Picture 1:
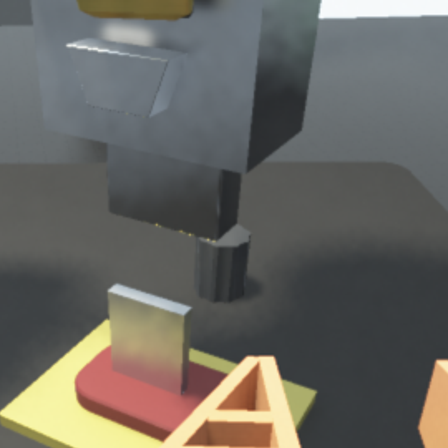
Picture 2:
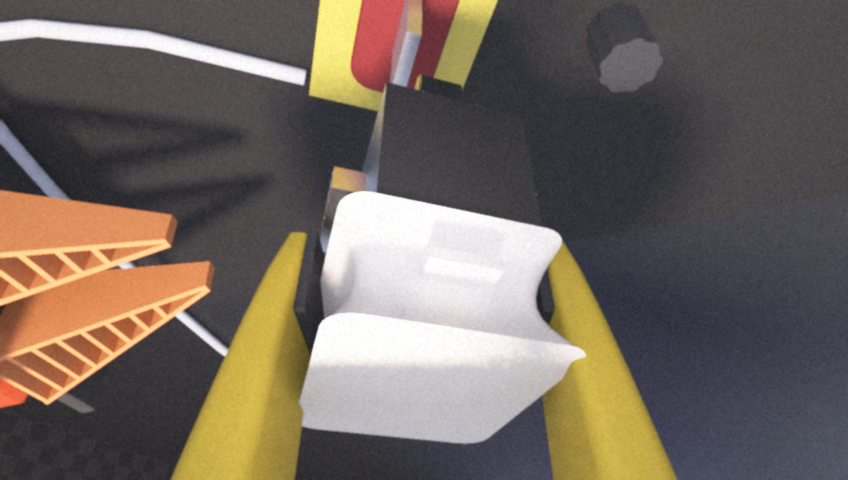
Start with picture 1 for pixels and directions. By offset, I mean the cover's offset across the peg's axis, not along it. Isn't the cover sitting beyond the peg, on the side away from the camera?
Yes

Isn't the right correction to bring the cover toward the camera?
Yes

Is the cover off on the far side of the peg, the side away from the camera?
Yes

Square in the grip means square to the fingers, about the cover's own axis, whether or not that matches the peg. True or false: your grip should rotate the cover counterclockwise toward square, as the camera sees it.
True

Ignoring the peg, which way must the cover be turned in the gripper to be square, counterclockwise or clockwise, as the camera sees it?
It must be turned counterclockwise in the gripper.

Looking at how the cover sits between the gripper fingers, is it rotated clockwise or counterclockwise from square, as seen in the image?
Clockwise

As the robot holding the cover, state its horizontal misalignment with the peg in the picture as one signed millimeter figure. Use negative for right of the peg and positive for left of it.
-5.5 mm
